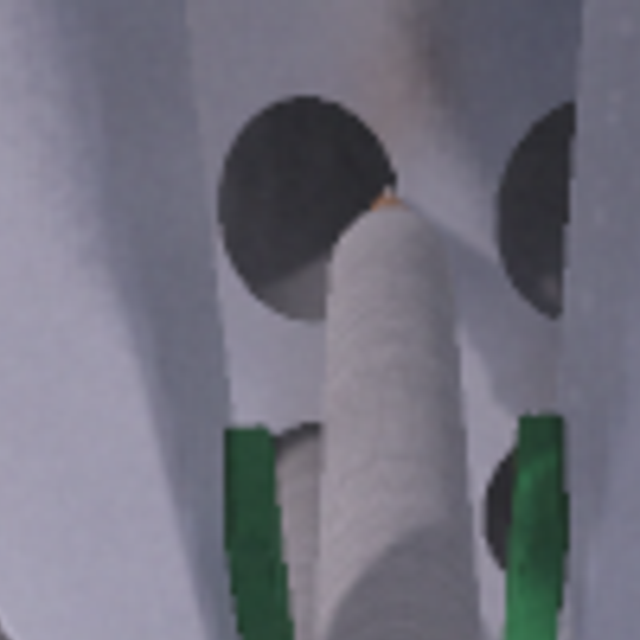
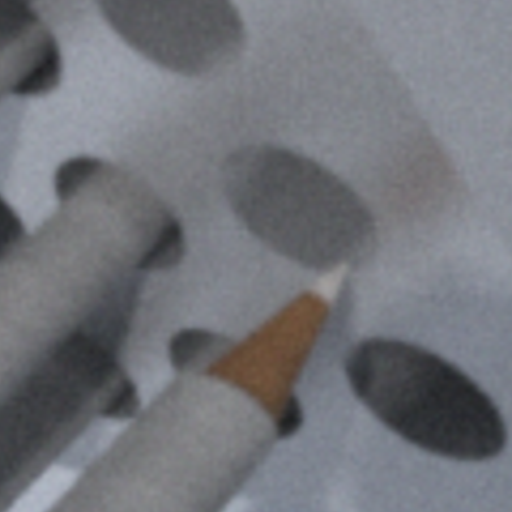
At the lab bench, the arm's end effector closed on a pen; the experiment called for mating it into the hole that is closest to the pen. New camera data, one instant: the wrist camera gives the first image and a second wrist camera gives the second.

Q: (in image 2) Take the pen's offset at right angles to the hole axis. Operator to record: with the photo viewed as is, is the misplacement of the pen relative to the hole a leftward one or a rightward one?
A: Rightward
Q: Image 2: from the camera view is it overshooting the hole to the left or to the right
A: to the right
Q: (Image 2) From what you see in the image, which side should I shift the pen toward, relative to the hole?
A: The left
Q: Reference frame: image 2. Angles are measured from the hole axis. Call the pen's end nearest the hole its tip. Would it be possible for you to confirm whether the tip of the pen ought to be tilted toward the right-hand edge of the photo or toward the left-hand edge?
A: It ought to be tilted toward the right-hand edge.
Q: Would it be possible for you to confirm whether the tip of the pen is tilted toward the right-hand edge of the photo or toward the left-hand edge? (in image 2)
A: It is tilted toward the left-hand edge.
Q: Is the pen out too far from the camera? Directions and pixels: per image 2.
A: Yes
